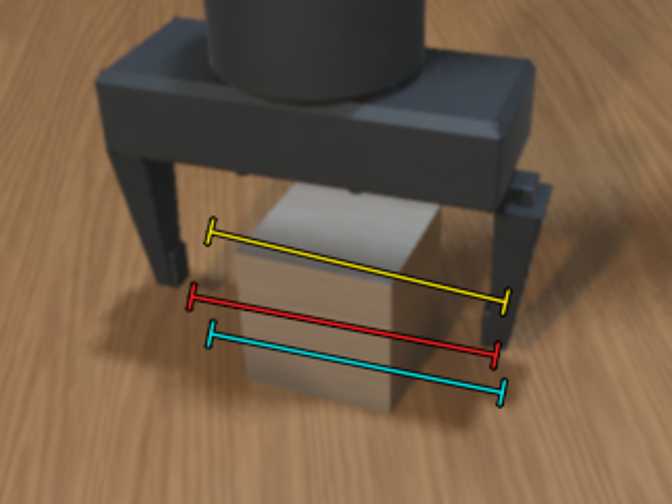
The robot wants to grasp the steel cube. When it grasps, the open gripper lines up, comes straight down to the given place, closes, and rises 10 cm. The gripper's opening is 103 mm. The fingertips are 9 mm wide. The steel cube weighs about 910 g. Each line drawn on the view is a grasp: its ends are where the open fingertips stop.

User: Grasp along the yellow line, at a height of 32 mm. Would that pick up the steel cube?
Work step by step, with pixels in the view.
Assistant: Open fingertips: (210, 231) and (505, 302)
Way in: clear.
The fingers overlap it by 17 mm from their tips.
Width at the pads: 49 mm
Once gripped, the pads press on it head-on.
Weight: about 910 g
Center of mass: (344, 291), 4 mm horizontally from the middle of where it's gripped
The pads can hold that.
Answer: Yes
